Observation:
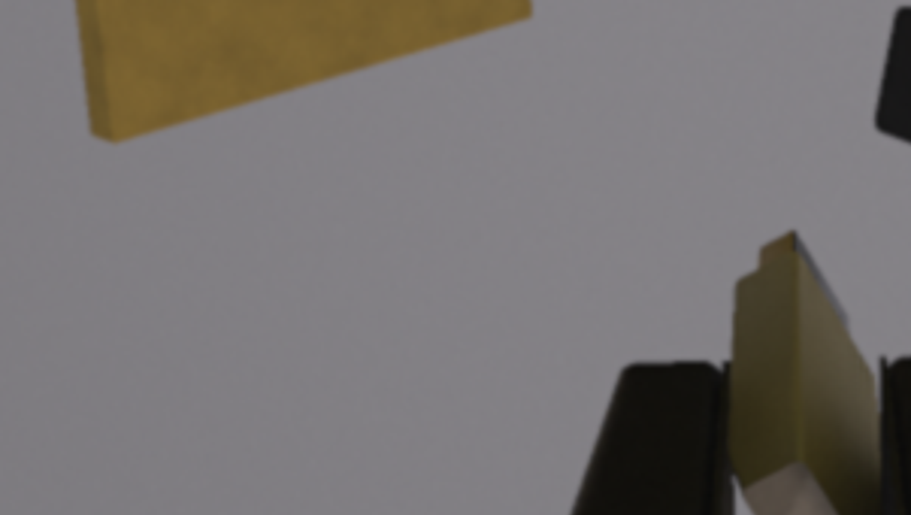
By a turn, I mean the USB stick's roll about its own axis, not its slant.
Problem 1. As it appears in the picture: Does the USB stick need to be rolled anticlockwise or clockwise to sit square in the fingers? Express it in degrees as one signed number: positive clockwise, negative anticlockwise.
28
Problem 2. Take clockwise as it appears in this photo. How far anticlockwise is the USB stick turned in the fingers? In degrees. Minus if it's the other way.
28
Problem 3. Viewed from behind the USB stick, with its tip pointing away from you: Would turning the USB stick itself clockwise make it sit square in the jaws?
yes
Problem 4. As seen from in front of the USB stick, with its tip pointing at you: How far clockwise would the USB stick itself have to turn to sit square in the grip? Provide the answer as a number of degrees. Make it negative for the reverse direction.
-28
